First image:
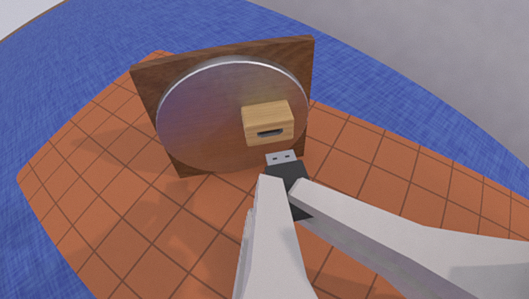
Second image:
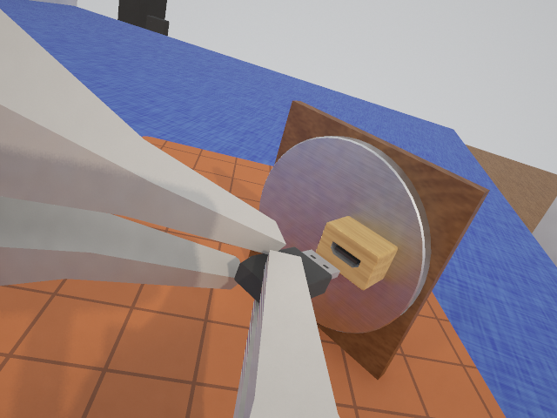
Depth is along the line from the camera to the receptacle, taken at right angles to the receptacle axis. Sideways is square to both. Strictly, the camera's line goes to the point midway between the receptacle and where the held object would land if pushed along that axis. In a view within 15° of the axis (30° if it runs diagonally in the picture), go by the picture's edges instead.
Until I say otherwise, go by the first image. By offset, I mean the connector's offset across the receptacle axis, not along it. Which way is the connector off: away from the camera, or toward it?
toward
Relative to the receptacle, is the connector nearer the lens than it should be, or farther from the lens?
Nearer
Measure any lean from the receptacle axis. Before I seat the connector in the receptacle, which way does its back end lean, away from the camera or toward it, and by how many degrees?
Toward the camera, by 7.0 degrees.
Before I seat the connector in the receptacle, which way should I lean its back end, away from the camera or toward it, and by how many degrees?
Away from the camera, by 7.0 degrees.
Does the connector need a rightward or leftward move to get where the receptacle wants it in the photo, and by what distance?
Leftward, 1 mm
